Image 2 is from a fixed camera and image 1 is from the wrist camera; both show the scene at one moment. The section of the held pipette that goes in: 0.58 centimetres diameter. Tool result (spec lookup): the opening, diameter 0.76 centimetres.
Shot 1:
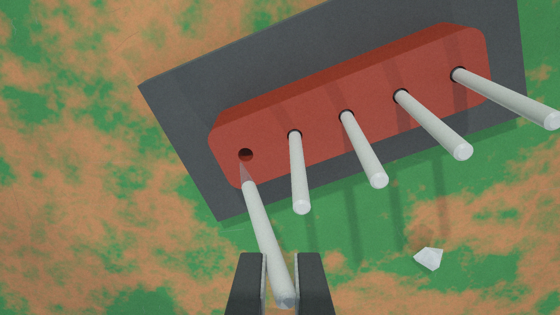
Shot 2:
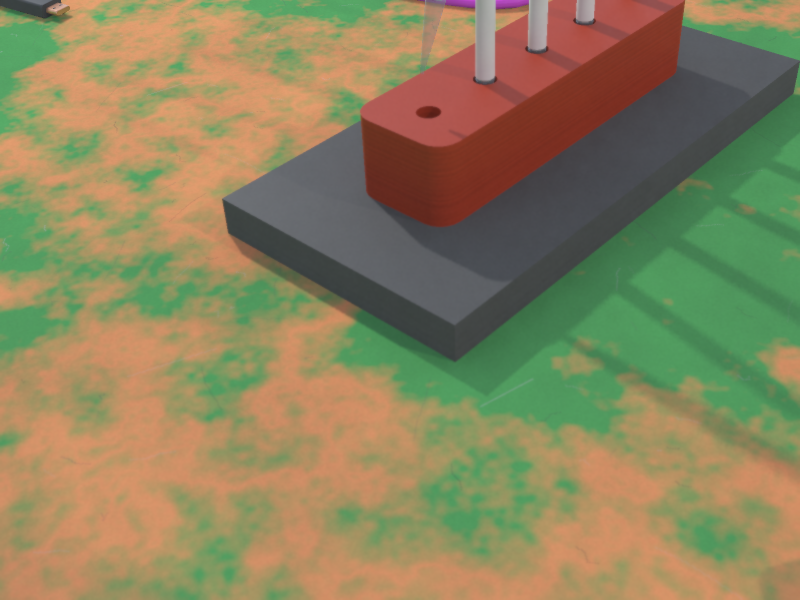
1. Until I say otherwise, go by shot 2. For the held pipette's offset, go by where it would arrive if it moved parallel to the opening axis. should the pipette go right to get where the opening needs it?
yes
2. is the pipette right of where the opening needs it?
no
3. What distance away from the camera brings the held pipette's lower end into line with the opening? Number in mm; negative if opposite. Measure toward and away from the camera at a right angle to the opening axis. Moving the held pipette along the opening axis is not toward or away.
-0.8
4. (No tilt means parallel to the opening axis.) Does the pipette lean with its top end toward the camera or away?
away
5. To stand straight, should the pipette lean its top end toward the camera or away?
toward
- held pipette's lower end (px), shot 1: [240, 163]
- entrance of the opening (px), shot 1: [245, 154]
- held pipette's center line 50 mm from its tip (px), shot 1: [261, 225]
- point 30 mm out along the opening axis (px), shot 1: [239, 185]
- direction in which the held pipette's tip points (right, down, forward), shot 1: [-0.24, -0.41, 0.88]
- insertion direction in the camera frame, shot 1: [0.00, -0.43, 0.90]
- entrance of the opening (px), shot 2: [428, 112]
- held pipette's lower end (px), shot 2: [421, 73]
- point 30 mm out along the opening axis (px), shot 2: [425, 16]
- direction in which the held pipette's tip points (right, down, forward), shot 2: [-0.17, 0.83, 0.53]
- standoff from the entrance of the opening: 12.4 mm
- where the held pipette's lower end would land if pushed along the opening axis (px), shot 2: [423, 111]
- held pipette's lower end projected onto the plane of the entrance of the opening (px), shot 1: [243, 152]
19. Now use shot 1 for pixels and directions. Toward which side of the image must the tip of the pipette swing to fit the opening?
Right
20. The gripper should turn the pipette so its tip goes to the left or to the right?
So the tip goes to the right.
